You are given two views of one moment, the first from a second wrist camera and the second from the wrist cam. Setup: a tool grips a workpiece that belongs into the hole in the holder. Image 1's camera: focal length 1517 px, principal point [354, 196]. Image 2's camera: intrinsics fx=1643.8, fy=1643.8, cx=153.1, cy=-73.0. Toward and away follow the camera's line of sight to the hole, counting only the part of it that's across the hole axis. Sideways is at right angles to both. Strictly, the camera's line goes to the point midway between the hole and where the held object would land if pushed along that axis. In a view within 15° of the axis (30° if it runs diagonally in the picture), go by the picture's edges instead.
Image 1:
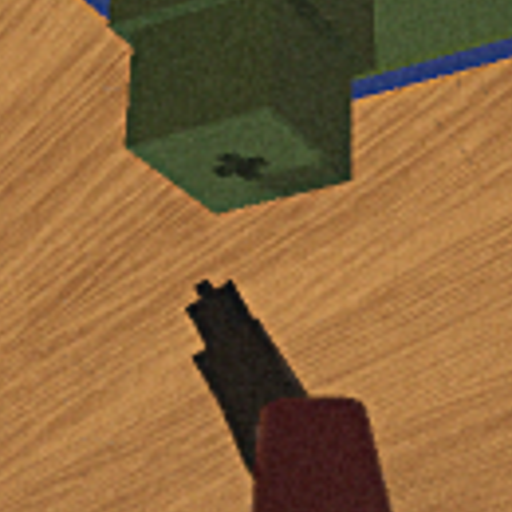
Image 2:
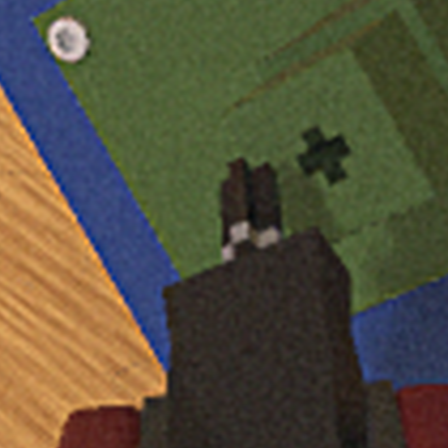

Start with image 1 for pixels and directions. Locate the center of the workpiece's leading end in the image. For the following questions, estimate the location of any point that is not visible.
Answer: [211, 297]
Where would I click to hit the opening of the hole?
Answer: [240, 167]
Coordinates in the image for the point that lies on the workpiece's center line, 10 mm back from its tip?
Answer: [243, 357]
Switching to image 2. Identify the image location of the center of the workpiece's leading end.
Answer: [248, 177]
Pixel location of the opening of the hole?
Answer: [323, 155]
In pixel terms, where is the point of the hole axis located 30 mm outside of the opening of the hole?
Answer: [198, 266]
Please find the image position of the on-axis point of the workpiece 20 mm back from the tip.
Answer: [260, 329]
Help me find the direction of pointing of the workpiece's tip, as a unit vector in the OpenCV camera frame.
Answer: [-0.01, -0.56, 0.83]
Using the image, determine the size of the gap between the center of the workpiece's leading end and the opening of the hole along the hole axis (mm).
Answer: 15
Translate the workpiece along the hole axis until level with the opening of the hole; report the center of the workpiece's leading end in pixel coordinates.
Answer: [305, 129]
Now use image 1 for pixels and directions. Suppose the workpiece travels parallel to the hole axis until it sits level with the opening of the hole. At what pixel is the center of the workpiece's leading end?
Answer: [216, 175]
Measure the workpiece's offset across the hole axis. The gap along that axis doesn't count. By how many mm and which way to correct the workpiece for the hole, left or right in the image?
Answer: 3 mm right
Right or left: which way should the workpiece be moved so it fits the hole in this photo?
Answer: right
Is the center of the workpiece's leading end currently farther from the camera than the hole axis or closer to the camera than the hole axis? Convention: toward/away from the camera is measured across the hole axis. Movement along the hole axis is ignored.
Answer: Farther
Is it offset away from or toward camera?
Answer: Away
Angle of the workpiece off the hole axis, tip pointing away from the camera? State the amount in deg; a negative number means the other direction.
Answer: 28
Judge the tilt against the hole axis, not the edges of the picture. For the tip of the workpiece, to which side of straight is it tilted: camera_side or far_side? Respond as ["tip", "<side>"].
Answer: ["tip", "far_side"]
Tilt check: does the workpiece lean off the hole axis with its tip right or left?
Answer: Left
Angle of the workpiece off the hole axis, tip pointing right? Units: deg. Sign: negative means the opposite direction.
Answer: -20
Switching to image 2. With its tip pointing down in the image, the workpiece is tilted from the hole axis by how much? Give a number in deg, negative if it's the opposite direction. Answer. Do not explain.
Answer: -34
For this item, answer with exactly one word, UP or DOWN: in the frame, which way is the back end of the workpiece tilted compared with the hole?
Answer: DOWN
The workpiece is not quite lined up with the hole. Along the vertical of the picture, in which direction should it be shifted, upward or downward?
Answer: Downward
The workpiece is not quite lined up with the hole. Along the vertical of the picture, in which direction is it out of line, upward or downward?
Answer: Upward
